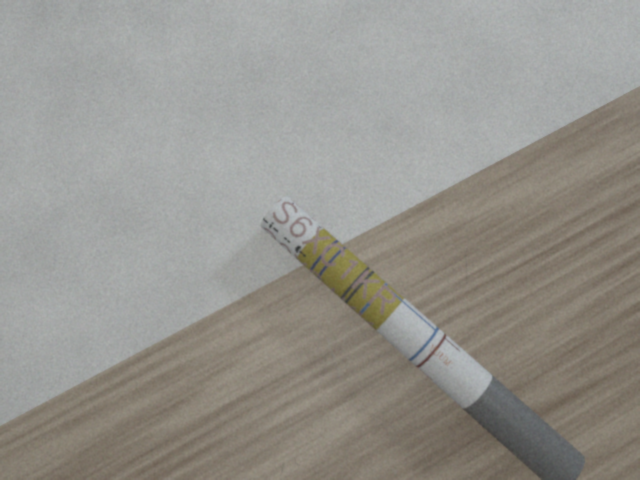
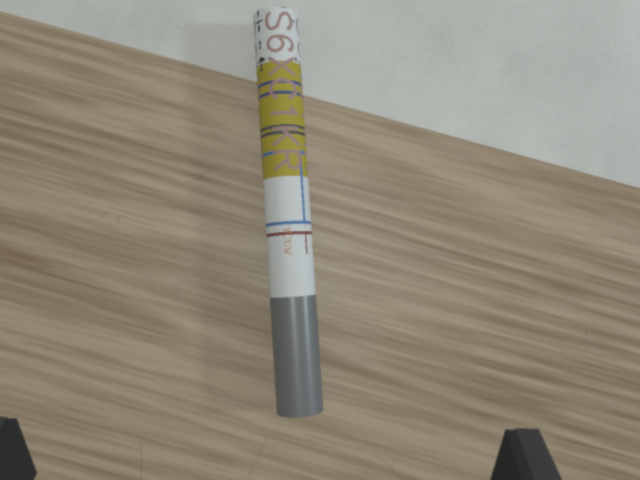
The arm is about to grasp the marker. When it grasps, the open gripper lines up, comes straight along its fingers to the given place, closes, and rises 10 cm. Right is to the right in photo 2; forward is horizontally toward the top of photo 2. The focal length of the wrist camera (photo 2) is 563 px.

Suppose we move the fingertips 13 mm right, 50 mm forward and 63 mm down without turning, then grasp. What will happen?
It's held firmly, and lifts cleanly.

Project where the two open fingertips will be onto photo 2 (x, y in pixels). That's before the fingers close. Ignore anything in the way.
(164, 239) and (471, 247)

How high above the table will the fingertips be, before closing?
13 mm
